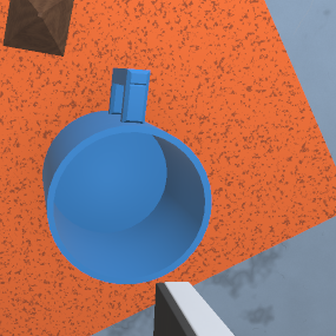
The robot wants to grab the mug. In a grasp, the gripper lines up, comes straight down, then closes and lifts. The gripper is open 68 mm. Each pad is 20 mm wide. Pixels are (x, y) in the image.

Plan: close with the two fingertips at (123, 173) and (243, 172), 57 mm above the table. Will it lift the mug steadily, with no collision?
Yes
